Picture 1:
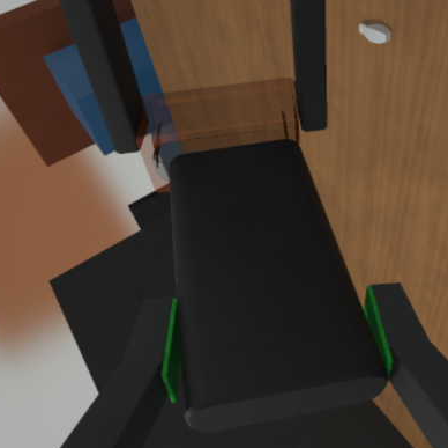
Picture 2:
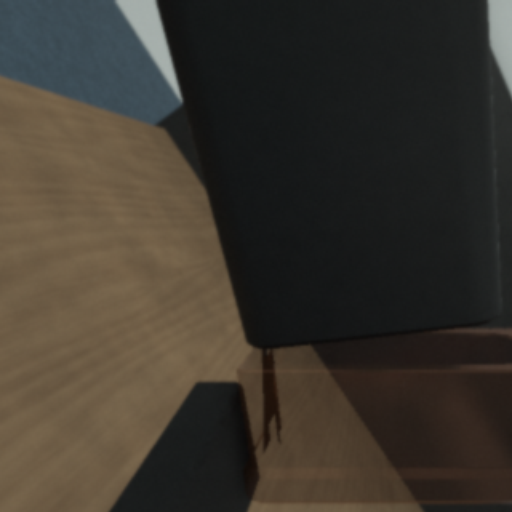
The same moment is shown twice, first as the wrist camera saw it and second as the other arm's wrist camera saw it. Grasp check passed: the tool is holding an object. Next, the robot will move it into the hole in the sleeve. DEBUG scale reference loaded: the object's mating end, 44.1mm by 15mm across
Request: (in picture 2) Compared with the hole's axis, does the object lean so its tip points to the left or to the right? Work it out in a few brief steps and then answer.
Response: Tip at (373,327)
30 mm back along its center line: (342,131)
If it were straight, that would be at (368,129)
The difference has a component of 25.7 px to the left
At about 6.72 px/mm, that's 25.7 / 6.72 = 3.8 mm
Its back end leans asin(3.8 / 30) = 7° that way, so its tip points to the right
Answer: right
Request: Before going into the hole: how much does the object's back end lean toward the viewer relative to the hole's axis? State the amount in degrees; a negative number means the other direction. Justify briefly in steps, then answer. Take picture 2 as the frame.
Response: If it were straight, the object would be seen about 74° from end-on
It's seen about 75° from end-on
Its back end leans 75 - 74 = 1° away from the viewer, so its tip points toward the viewer
Answer: -1
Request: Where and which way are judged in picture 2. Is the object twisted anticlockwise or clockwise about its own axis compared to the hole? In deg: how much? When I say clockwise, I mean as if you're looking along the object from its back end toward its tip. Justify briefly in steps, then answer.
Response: Across its tip, its midline runs from (256,340) to (495,313)
Matched to the hole, that would run from (254,342) to (494,312)
So it's rolled about 3° clockwise
Answer: clockwise, 3 deg
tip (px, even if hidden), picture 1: (235,163)
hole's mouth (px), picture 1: (221,158)
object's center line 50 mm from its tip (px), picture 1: (261,280)
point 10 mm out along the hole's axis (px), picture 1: (221,177)
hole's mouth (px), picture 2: (400,347)
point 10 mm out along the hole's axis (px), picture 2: (400,290)
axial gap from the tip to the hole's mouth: 3.6 mm
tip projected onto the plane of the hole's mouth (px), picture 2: (373,347)
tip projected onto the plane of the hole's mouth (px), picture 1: (235,157)
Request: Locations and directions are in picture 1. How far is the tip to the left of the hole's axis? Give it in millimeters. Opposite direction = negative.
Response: -4.6
